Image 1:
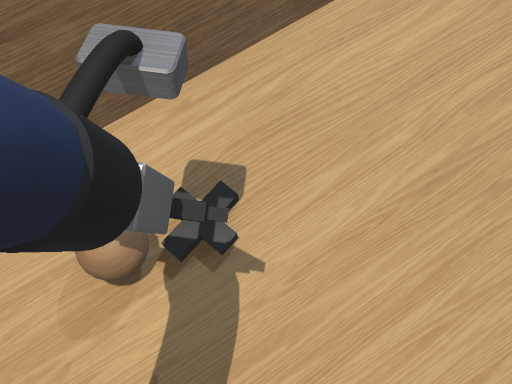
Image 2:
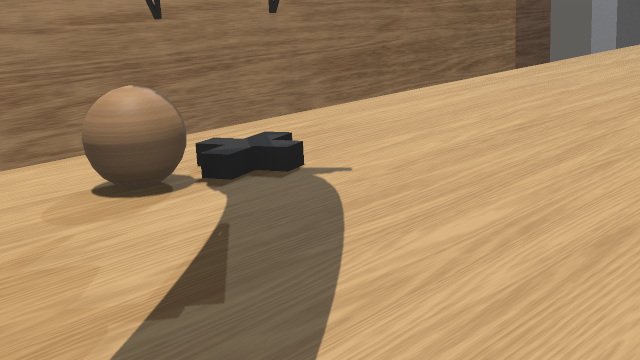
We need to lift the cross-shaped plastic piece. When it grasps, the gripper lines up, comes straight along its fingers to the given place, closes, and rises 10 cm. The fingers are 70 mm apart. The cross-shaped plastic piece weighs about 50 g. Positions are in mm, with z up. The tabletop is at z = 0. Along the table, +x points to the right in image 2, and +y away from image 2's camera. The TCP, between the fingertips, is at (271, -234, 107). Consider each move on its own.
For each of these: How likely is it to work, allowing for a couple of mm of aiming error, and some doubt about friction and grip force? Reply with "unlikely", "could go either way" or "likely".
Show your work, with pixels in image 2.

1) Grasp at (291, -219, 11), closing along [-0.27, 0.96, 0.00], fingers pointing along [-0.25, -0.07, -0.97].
Open fingertips: (249, 145) and (269, 162)
Their height above the table: 11 mm
Way in: a finger hits the cross-shaped plastic piece at (253, 137).
Answer: unlikely

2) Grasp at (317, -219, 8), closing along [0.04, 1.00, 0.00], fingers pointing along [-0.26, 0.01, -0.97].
Open fingertips: (291, 166) and (299, 146)
Their height above the table: 8 mm
Way in: clear.
The fingers overlap it by 10 mm from their tips.
They meet a corner or a slope.
That's too steep for friction to hold.
Answer: unlikely

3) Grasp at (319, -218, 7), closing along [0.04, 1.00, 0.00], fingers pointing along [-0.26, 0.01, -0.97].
Open fingertips: (295, 166) and (301, 147)
Their height above the table: 7 mm
Way in: clear.
The fingers overlap it by 10 mm from their tips.
They meet a corner or a slope.
That's too steep for friction to hold.
Answer: unlikely

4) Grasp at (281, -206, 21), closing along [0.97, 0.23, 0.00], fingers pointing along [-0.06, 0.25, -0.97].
Open fingertips: (195, 141) and (293, 132)
Their height above the table: 21 mm
Way in: clear.
Between the pads: nothing. They close 3 mm short of it.
Answer: unlikely

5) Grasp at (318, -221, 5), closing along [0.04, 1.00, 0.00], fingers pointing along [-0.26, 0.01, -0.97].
Open fingertips: (294, 171) and (301, 150)
Their height above the table: 5 mm
Way in: clear.
The fingers overlap it by 12 mm from their tips.
They only catch its edge, so the first finger pushes it aside.
Answer: unlikely

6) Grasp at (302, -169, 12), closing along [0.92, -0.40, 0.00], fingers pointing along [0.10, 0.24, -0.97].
Open fingertips: (238, 137) and (320, 139)
Their height above the table: 12 mm
Way in: clear.
The fingers overlap it by 6 mm from their tips.
Width at the pads: 23 mm
Once gripped, the pads press on it head-on.
Weight: about 50 g
Center of mass: (249, 153)
The pads can hold that.
Answer: likely
